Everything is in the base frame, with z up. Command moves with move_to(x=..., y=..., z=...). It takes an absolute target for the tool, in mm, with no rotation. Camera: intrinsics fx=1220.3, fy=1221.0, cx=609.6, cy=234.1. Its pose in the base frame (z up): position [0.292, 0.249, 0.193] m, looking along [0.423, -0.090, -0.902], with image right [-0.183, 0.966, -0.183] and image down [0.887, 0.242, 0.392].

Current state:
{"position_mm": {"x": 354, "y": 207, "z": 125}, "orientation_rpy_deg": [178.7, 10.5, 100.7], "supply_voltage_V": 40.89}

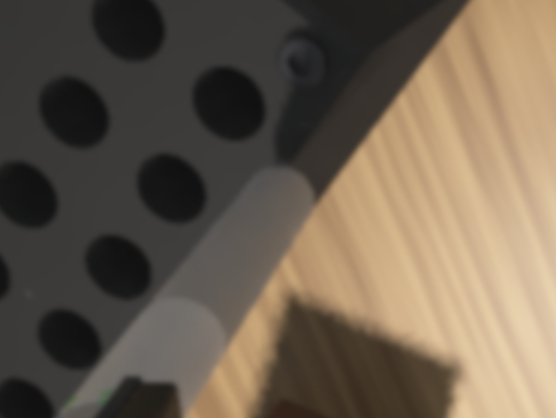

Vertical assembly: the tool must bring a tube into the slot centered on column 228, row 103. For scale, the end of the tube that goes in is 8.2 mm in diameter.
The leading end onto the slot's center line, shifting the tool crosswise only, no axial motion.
move_to(x=346, y=197, z=125)

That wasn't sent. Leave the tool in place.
move_to(x=354, y=207, z=125)
